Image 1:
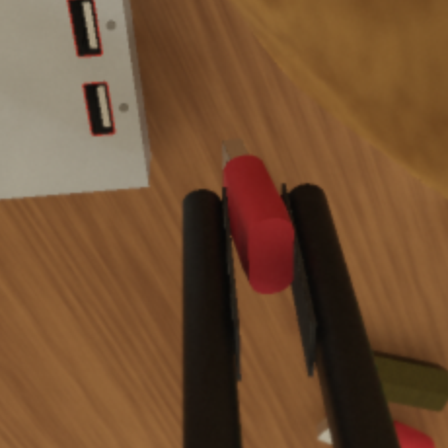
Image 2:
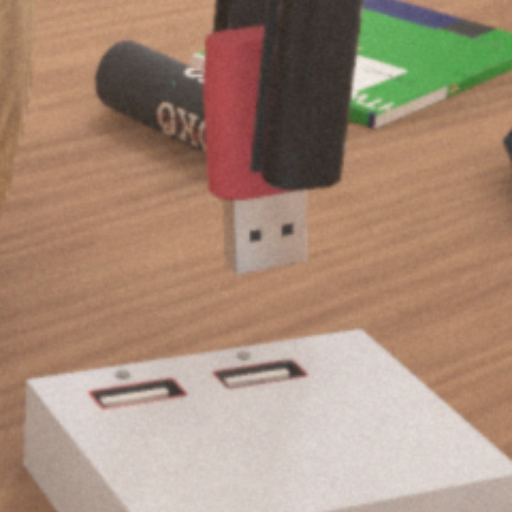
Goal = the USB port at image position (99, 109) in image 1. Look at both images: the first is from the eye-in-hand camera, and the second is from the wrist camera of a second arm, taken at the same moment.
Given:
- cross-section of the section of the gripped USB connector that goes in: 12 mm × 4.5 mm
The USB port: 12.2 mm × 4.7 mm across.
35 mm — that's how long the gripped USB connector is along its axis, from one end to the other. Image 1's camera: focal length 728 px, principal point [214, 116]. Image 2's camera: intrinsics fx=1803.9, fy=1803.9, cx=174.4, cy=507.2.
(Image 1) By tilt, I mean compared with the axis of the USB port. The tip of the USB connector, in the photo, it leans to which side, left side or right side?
left

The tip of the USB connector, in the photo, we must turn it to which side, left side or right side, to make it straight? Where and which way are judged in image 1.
right

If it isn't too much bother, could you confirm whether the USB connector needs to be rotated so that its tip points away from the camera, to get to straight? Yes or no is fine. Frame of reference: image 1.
No

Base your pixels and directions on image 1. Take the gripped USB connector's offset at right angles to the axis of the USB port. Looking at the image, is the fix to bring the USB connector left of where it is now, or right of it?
The fix is to bring it left.

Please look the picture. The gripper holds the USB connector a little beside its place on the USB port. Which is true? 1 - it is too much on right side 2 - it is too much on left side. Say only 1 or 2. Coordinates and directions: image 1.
1

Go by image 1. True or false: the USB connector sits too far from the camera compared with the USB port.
True

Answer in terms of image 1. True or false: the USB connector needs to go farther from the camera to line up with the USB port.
False
